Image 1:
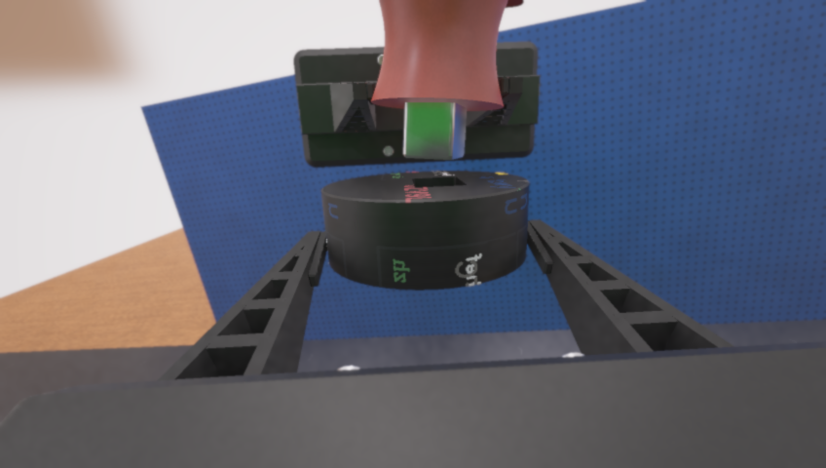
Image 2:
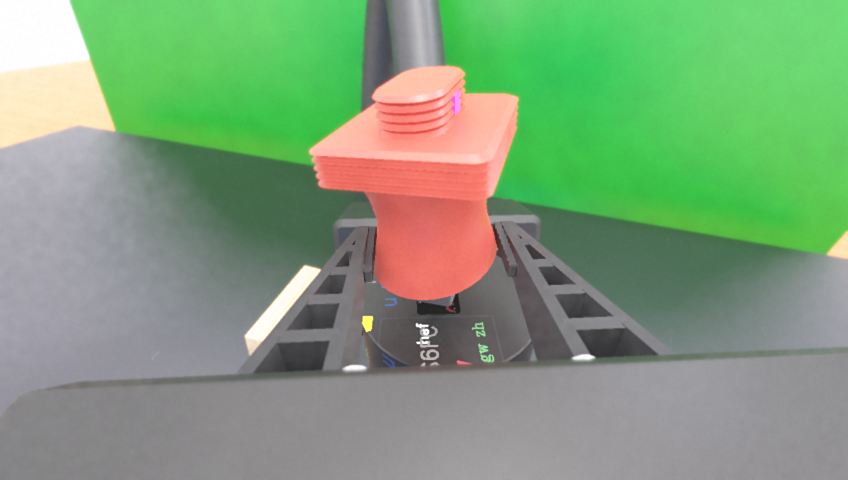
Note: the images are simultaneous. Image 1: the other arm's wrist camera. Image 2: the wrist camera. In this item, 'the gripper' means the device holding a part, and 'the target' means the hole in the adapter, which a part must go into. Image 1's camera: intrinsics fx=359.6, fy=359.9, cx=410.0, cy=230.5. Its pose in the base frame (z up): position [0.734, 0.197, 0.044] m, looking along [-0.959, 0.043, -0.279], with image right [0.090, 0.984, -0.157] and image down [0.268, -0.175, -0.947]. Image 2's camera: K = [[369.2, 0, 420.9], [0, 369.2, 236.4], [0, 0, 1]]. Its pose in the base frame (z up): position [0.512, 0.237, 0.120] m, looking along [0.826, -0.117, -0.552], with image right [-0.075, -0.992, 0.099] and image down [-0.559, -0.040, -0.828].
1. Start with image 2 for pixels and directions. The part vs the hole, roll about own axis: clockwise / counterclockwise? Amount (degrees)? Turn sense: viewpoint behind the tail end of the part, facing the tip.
Clockwise, 20°

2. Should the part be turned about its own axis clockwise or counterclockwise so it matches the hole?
Counterclockwise

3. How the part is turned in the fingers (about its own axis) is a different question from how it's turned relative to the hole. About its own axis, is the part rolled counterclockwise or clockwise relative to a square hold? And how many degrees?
Clockwise, 21°

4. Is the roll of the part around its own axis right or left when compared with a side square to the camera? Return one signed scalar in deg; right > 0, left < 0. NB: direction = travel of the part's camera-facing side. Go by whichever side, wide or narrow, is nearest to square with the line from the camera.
-20

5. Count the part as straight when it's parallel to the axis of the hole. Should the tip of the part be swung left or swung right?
It should be swung left.

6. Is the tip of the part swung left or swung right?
It's swung right.

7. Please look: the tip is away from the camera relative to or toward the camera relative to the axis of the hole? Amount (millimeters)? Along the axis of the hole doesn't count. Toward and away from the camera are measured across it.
Toward, 3.1 mm

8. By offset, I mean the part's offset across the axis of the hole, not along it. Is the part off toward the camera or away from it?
toward

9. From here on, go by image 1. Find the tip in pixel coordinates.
[435, 157]

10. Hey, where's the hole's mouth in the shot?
[437, 181]

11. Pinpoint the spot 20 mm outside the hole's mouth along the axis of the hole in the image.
[435, 118]

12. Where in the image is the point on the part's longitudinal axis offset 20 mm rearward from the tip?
[438, 93]

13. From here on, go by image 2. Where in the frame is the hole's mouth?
[437, 292]

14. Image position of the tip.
[438, 282]

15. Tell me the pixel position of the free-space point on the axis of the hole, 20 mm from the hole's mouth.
[437, 250]

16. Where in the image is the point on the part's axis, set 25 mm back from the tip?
[433, 225]

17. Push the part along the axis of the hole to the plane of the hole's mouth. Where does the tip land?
[437, 298]

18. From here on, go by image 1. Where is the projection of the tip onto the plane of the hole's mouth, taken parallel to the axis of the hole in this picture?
[436, 180]
